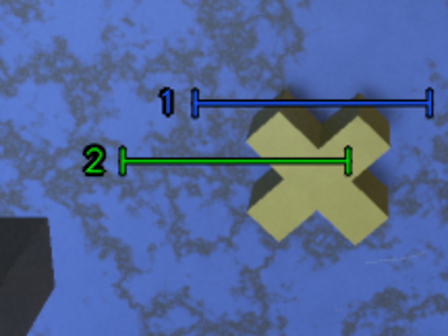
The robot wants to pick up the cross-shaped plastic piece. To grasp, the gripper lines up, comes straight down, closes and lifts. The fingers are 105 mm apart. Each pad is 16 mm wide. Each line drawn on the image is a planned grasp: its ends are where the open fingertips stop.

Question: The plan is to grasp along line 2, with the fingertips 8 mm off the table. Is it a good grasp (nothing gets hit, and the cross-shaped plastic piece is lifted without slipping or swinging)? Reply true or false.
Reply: false
